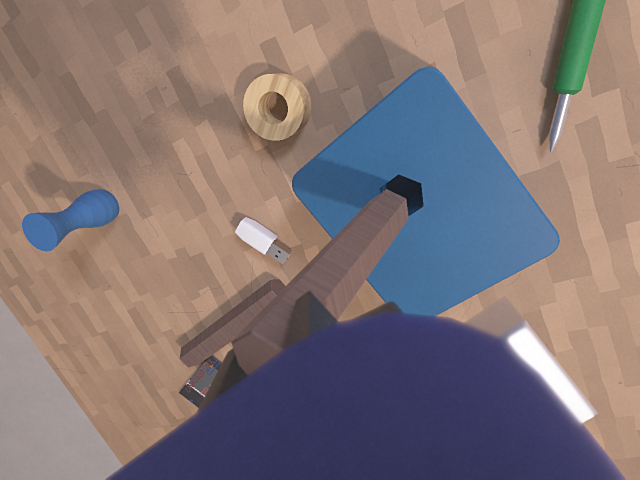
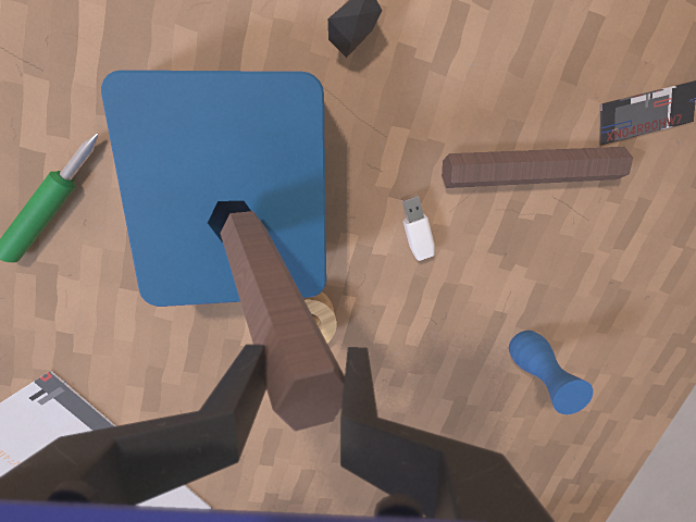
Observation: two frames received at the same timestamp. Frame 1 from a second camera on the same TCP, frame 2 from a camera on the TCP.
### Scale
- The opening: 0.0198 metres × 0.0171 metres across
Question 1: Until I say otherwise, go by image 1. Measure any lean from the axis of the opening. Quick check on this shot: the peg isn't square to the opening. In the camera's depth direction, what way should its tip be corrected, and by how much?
Away from the camera, 6.8°

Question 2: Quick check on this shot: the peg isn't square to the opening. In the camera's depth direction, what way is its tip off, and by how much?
Toward the camera, 6.8°

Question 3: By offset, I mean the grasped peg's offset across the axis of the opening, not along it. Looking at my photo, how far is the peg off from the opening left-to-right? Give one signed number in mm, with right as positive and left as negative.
-3.3 mm

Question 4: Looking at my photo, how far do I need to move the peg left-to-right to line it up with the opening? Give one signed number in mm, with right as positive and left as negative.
+3.3 mm
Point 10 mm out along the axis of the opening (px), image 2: [230, 230]
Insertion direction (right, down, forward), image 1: [0.25, -0.38, 0.89]
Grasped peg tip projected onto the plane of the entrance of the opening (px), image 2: [244, 223]
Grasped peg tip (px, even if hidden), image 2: [243, 230]

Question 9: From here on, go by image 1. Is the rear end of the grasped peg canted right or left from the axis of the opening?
Left
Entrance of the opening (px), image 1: [401, 197]
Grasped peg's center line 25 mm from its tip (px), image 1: [368, 234]
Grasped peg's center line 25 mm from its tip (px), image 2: [254, 258]
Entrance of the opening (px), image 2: [232, 221]

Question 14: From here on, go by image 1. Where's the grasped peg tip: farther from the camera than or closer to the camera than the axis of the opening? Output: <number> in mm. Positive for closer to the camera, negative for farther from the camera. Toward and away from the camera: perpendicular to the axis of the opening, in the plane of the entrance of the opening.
-3.1

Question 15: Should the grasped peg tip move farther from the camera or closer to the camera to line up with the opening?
Closer
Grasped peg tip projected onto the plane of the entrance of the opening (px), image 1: [391, 202]
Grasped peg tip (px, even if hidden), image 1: [389, 208]

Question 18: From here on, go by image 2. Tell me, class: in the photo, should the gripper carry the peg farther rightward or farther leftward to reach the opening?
It should carry it farther leftward.
